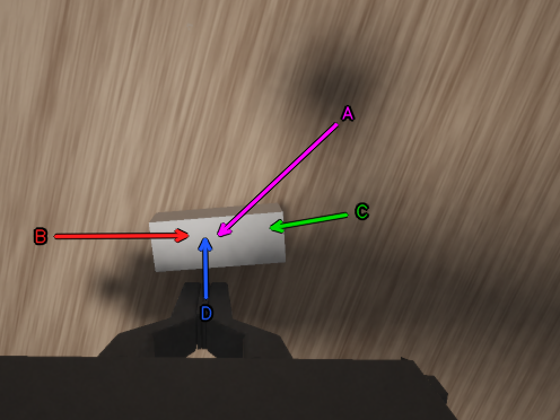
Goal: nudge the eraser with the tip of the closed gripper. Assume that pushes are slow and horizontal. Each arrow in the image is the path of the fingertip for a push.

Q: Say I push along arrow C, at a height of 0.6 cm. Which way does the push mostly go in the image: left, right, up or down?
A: left

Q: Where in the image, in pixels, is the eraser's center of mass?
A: (218, 236)

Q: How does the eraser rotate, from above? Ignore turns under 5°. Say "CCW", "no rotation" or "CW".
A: no rotation
